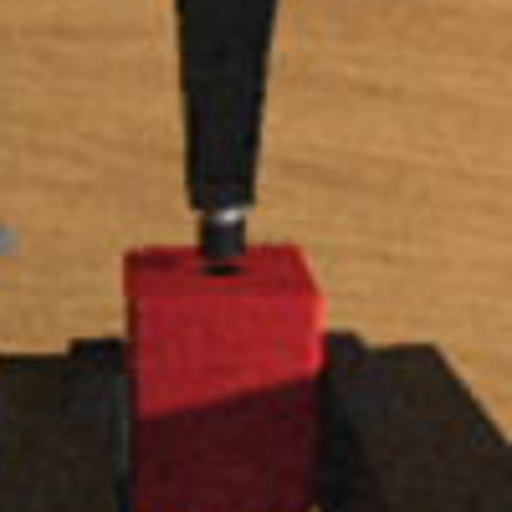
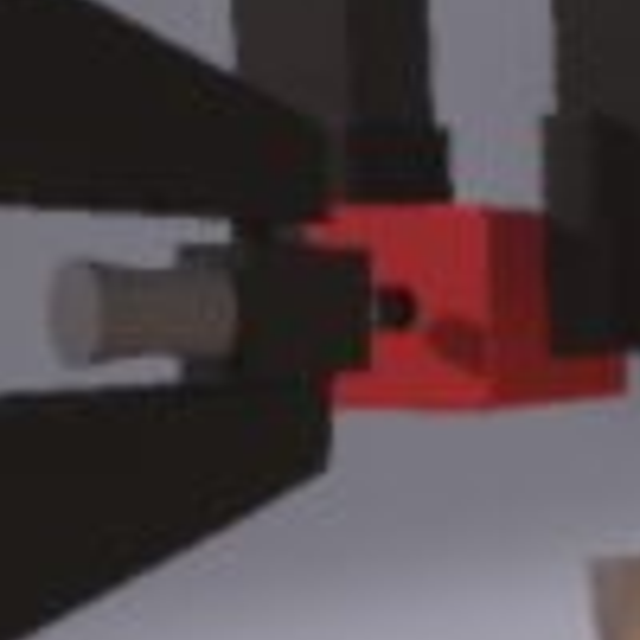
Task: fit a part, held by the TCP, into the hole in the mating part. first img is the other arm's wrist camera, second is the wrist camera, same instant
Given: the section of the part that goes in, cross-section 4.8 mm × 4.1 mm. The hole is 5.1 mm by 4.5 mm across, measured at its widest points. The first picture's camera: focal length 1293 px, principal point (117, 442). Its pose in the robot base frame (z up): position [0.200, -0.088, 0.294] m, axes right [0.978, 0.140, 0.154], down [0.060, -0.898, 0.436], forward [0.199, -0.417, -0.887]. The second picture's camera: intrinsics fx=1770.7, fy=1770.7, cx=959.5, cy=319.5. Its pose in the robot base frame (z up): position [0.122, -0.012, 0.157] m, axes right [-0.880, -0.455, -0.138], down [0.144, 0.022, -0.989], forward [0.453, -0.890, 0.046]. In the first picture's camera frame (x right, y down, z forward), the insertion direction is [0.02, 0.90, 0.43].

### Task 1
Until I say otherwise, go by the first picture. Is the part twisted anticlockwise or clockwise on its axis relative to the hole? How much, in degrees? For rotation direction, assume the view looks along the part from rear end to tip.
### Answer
Hard to tell from this view: somewhere between 16 deg clockwise and 12 deg anticlockwise. I'd look again from closer, or from another side.
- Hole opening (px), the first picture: (217, 269)
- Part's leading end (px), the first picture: (217, 256)
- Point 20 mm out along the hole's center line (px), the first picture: (219, 67)
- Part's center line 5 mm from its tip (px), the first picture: (218, 207)
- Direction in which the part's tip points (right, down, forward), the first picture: [0.02, 0.90, 0.43]
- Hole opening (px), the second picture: (395, 309)
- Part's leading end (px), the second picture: (385, 309)
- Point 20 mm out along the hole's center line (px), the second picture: (236, 311)
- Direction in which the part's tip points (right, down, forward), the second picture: [0.30, -0.01, 0.95]
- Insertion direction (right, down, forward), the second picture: [0.30, -0.01, 0.95]
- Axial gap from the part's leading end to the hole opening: 0.001 m
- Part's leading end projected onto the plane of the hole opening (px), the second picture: (395, 309)
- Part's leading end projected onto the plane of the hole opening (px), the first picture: (217, 269)
